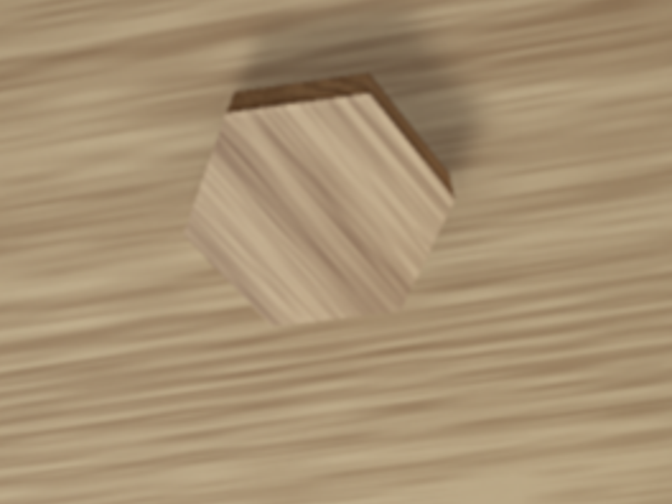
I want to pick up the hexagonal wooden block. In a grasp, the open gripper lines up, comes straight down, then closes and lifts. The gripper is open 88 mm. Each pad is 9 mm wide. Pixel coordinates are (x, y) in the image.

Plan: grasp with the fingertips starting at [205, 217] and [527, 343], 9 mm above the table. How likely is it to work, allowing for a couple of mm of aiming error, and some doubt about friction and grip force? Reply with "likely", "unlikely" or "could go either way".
unlikely
